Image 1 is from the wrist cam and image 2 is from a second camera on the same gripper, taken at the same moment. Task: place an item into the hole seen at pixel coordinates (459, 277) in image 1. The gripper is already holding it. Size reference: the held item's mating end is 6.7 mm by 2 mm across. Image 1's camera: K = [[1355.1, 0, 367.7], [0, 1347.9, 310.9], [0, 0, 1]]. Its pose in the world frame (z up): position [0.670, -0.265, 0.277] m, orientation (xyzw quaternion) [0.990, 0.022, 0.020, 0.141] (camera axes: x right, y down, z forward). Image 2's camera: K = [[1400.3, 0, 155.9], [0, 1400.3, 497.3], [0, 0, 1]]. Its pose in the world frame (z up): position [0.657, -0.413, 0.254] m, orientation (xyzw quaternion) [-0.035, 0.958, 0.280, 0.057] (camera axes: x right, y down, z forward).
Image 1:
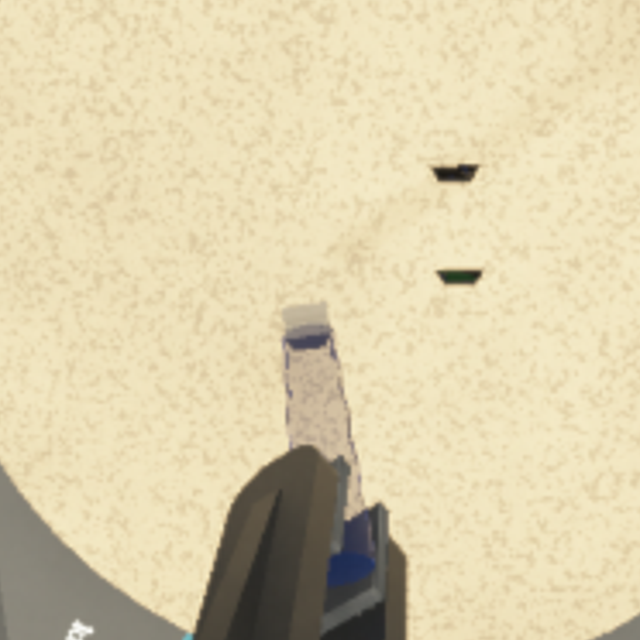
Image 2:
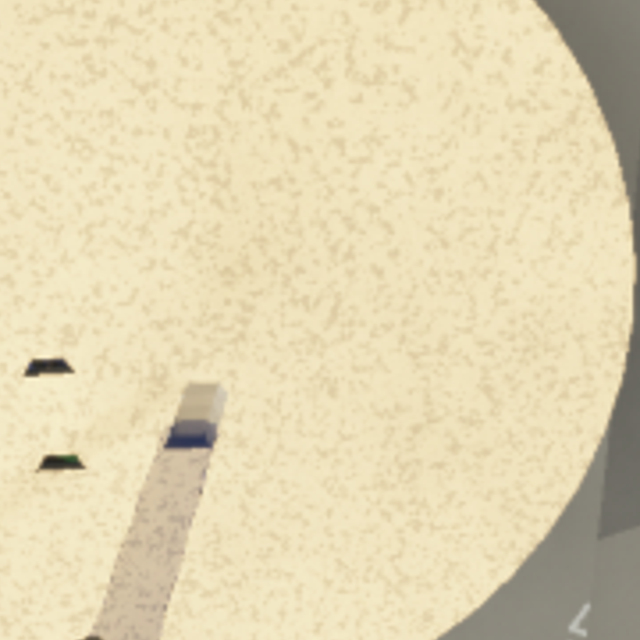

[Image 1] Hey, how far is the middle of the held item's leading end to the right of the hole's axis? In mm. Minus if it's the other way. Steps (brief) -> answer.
Leading end at [305, 310], hole at [459, 277]
Gap along the axis ≈ 12.3 mm
Pushed straight in, it lands at [317, 288]
Its miss has a component of 130.8 px to the left
Scale that way ≈ 6.37 px/mm
Offset = 130.8 / 6.37 = 20.5 mm
Answer: -20.5
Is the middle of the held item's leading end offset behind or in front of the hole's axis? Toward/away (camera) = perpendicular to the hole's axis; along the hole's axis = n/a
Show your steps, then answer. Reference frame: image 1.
Image 1: leading end at [305, 310], hole at [459, 277]
Image 2: leading end at [204, 388], hole at [48, 366]
Let g be the gap along the axis, d the offset away from image 1's camera, and s the offset to the right in image 1
s ≈ -20.5 mm
In image 1 it looks 8.7 mm out along the axis: 0.27 g + 0.95 d + 0.18 s = 8.7
In image 2 it looks 0.3 mm out along the axis: 0.45 g - 0.88 d - 0.15 s = 0.3
Solving: g = 12.4 mm, d = 9.5 mm
Answer: Behind
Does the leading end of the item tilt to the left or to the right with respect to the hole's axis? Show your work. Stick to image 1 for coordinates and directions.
Leading end at [305, 310]
50 mm back along its center line: [320, 436]
If it were straight, that would be at [237, 434]
The difference has a component of 78.3 px to the right
At about 8.75 px/mm, that's 78.3 / 8.75 = 8.9 mm
Its rear end leans asin(8.9 / 50) = 10° that way, so its leading end points to the left
Answer: Left
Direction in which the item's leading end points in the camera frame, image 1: [-0.08, -0.29, 0.95]
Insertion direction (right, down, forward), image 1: [0.11, -0.29, 0.95]
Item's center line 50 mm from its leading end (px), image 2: [138, 595]
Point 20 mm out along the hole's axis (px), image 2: [40, 433]
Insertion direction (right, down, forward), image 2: [-0.01, -0.53, 0.85]
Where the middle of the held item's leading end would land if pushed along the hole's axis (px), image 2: [200, 349]
